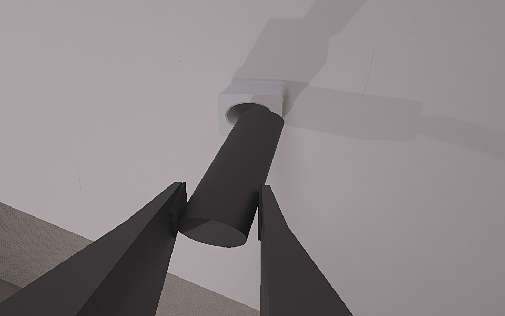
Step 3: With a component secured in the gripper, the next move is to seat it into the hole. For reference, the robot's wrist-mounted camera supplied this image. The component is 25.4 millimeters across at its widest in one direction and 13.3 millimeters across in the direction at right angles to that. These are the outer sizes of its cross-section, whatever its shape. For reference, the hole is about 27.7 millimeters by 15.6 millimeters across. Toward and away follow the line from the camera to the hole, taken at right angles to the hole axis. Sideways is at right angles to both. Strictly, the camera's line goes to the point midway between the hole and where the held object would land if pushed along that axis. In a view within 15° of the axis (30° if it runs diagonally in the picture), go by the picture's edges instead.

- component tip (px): (261,120)
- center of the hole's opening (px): (249,116)
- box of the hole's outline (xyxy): [227, 103, 272, 128]
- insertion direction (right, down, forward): [0.12, -0.39, 0.91]
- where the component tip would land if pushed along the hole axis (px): (263,115)
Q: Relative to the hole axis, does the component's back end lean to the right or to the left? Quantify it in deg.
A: left, 2.7°
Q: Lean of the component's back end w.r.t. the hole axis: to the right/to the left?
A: left
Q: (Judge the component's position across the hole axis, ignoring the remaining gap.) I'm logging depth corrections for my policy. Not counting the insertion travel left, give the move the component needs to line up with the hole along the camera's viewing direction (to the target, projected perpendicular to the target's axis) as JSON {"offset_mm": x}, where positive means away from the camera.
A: {"offset_mm": 3}
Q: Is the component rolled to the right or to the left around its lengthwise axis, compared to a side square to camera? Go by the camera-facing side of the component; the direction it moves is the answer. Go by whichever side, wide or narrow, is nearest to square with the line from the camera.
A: left
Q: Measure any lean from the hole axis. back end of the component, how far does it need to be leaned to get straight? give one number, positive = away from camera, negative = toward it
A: -14.0°
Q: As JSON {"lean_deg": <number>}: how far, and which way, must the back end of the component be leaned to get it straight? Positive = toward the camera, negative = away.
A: {"lean_deg": 14.0}
